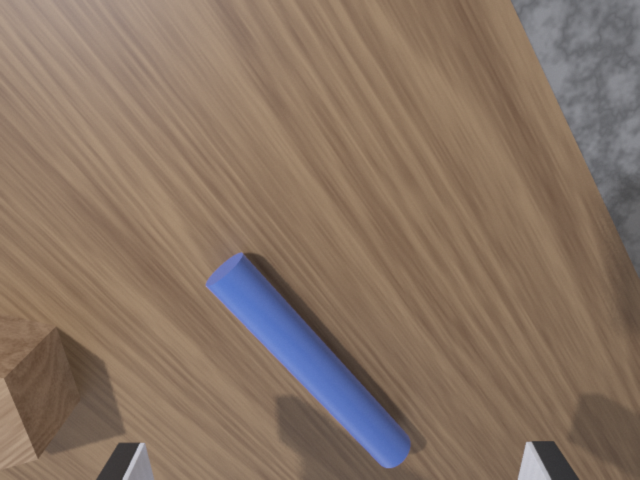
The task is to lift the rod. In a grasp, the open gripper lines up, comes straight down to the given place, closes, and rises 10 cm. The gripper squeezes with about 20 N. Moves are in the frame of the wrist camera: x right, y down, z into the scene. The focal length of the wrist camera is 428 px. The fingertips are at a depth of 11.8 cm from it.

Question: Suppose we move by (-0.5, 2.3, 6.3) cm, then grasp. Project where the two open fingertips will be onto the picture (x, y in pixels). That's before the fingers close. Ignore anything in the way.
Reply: (199, 445) and (438, 444)

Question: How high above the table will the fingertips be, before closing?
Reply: 0.3 cm

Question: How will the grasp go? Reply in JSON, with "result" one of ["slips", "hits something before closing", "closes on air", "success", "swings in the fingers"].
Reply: {"result": "success"}
